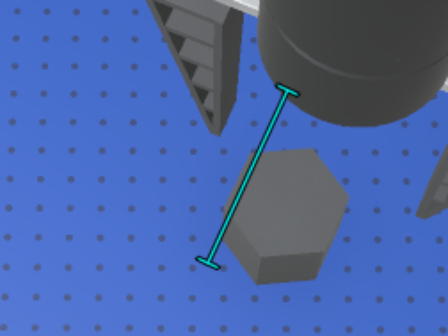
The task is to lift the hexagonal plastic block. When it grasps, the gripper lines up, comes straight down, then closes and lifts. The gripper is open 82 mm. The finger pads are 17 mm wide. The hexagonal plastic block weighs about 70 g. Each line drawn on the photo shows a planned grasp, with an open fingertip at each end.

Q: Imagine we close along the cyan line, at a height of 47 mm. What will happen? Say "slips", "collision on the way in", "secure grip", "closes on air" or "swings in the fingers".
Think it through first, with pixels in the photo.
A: Open fingertips: (207, 263) and (287, 90)
Way in: clear.
Between the pads: nothing. They close 3 mm short of it.
Answer: closes on air
